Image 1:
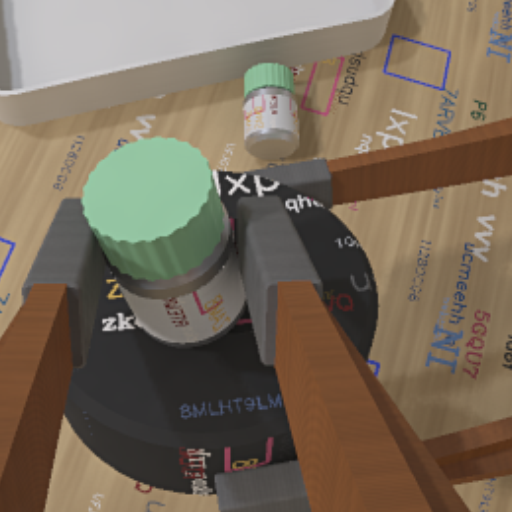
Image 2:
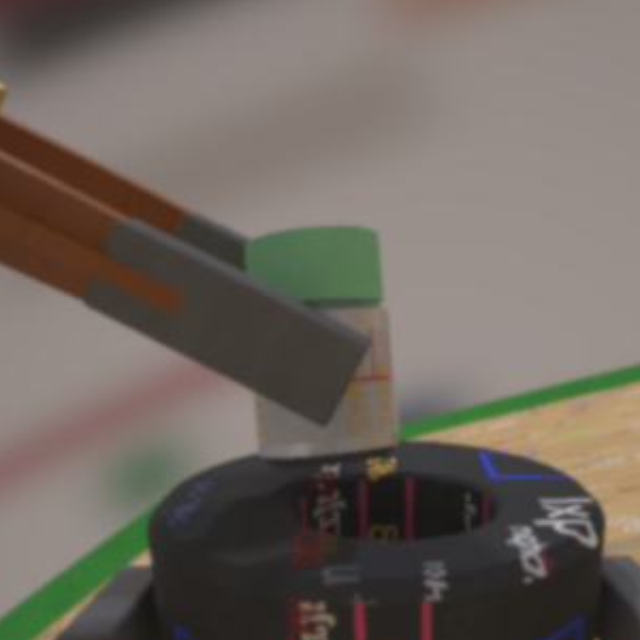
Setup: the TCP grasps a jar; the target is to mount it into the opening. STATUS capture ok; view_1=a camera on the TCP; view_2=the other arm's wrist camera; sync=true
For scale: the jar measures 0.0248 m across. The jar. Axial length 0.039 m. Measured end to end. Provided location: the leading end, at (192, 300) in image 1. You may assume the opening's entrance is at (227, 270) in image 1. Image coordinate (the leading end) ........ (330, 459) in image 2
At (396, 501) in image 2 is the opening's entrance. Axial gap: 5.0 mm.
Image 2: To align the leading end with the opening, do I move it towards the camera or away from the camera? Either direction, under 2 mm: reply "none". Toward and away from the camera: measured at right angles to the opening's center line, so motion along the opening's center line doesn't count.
towards
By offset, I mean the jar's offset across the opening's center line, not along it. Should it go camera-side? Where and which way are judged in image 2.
Yes.
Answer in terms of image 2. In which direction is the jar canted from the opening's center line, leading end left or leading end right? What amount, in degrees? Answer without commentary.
right, 4.2 deg
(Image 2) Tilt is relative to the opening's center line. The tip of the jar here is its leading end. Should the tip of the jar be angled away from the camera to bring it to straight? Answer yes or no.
yes
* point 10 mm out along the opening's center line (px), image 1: (227, 241)
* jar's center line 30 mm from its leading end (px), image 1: (158, 217)
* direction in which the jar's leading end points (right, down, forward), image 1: [0.18, 0.67, 0.72]
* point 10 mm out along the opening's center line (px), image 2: (395, 443)
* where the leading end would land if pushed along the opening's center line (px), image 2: (331, 487)
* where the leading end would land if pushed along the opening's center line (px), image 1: (193, 313)
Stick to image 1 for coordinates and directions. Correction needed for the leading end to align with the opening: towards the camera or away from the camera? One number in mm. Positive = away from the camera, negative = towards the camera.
+12.0
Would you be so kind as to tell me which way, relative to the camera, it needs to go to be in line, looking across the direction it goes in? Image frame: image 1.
Away from the camera
